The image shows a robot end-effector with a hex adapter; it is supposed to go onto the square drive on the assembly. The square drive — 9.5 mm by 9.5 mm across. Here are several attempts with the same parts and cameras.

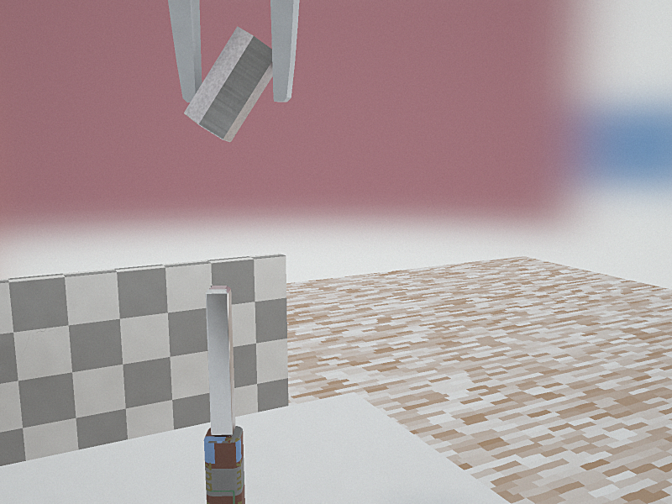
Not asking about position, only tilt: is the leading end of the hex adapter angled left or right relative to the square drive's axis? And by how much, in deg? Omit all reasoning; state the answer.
left, 33°
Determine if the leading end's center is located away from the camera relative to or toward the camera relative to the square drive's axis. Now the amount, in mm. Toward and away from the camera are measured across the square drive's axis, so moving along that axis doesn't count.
away, 4.5 mm
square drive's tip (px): [218, 287]
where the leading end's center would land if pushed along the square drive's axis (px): [213, 285]

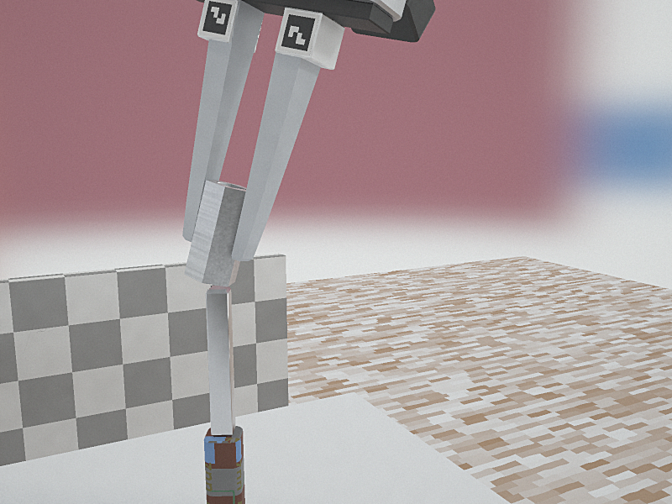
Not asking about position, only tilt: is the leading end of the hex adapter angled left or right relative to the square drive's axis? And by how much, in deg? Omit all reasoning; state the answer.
left, 15°
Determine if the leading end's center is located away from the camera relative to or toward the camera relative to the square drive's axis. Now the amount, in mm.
away, 2.1 mm
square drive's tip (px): [218, 287]
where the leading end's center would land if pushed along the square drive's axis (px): [210, 286]

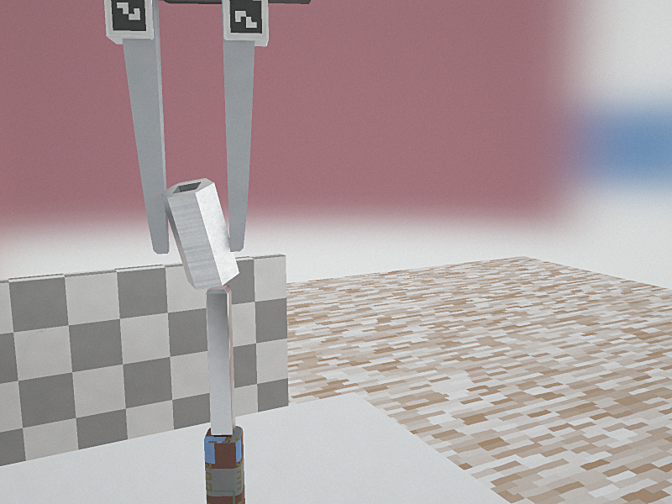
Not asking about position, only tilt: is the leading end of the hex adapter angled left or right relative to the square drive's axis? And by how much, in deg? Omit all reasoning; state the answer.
right, 13°
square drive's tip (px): [218, 287]
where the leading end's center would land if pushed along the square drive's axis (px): [214, 287]

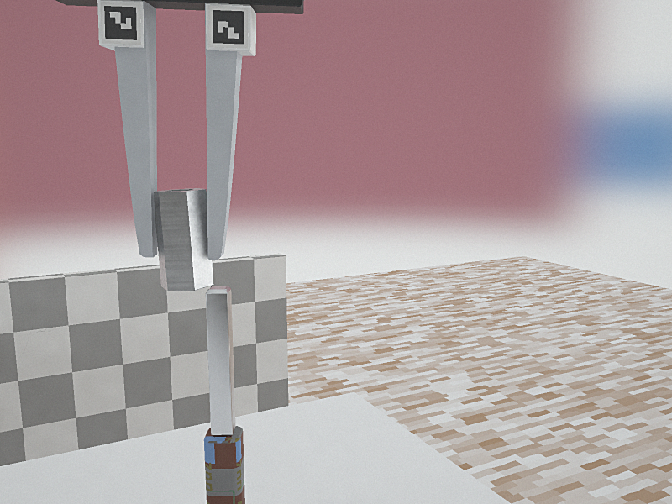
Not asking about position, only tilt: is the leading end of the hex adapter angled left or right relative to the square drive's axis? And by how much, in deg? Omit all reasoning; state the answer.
right, 2°
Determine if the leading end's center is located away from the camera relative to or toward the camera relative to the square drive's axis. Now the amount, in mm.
away, 2.9 mm
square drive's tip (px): [218, 287]
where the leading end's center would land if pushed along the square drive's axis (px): [187, 287]

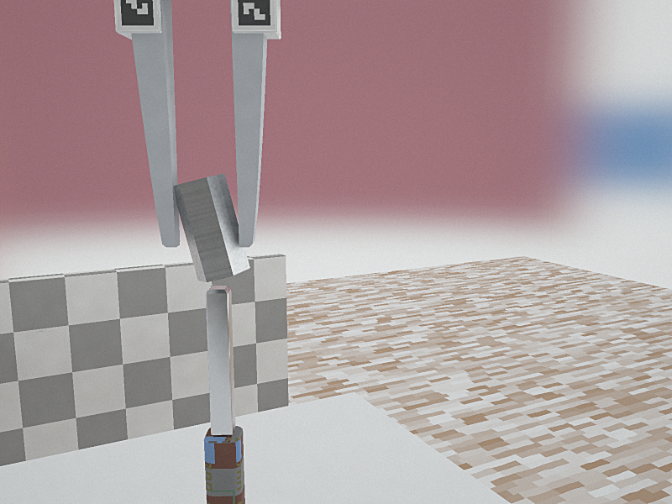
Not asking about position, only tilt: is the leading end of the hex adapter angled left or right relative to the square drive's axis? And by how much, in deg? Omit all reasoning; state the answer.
right, 13°
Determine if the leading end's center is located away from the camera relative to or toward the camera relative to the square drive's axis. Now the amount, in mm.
toward, 4.2 mm
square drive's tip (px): [218, 287]
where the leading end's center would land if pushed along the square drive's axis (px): [224, 289]

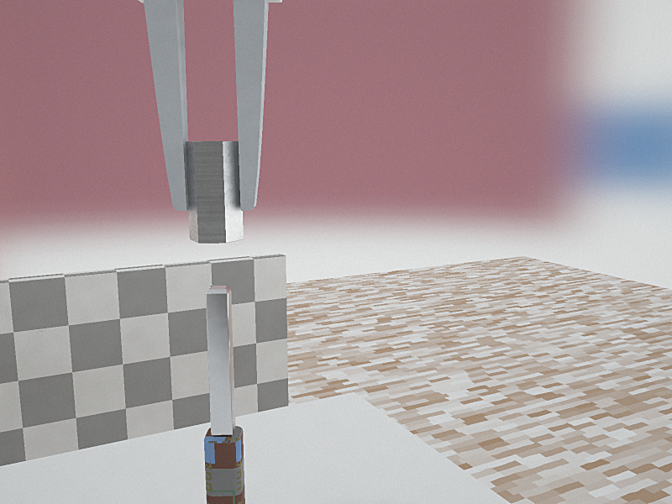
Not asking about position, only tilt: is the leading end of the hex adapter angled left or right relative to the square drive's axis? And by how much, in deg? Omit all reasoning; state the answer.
0°
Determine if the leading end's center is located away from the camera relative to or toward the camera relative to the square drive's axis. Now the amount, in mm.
0.0 mm
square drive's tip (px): [218, 287]
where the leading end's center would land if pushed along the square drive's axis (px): [218, 287]
